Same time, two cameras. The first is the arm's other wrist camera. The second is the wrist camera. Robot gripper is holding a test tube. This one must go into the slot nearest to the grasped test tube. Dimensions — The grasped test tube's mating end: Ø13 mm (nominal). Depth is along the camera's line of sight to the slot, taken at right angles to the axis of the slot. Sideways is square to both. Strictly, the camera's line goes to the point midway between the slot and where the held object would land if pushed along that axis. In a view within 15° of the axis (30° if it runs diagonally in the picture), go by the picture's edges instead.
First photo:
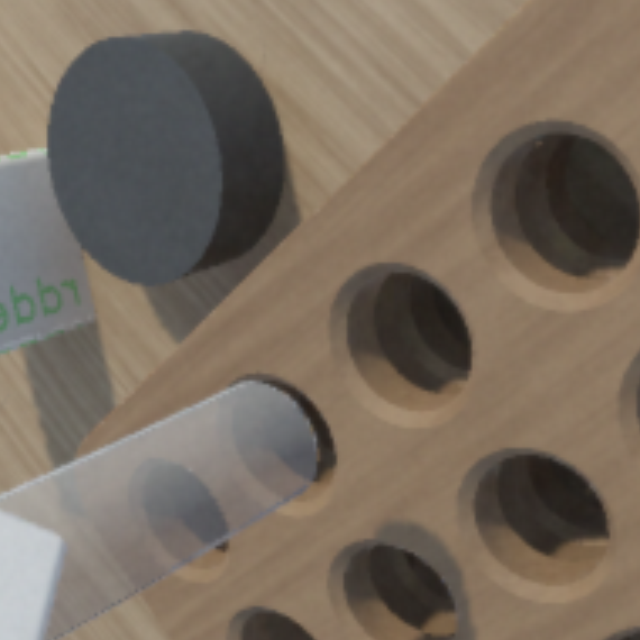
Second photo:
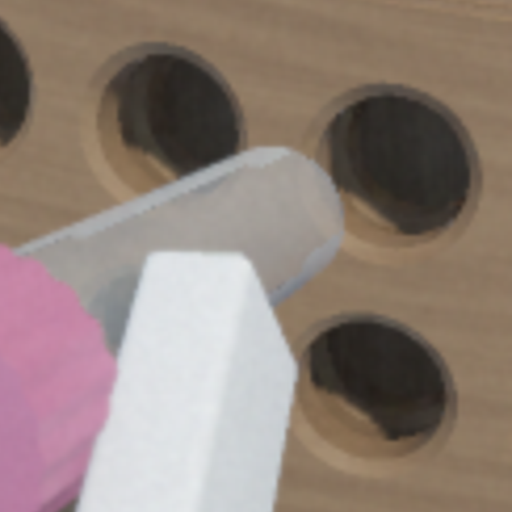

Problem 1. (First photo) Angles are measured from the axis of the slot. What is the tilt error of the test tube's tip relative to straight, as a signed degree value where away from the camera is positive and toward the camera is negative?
-3°
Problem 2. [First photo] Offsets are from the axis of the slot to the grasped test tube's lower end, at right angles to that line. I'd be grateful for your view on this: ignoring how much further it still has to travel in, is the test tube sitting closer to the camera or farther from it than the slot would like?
farther
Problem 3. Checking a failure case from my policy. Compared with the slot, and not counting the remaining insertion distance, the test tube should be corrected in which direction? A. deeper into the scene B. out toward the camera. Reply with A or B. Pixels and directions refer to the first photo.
B
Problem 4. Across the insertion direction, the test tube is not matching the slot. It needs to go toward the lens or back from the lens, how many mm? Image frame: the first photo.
Toward the lens, 6.2 mm.
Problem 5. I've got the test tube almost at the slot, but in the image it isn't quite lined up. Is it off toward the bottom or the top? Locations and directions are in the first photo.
bottom
